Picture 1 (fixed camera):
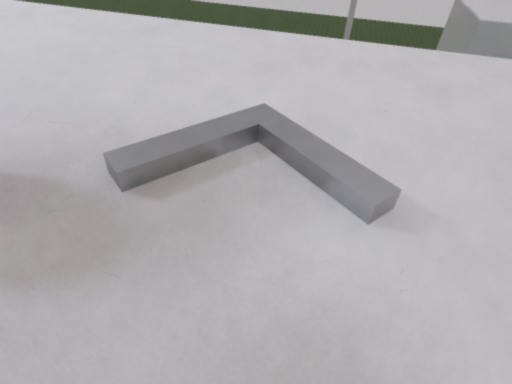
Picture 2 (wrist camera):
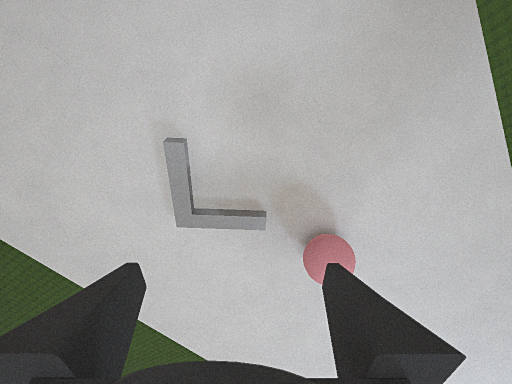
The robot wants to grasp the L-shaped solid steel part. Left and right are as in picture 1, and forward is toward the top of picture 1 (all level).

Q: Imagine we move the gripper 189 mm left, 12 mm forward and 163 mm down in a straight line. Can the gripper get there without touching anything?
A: No.
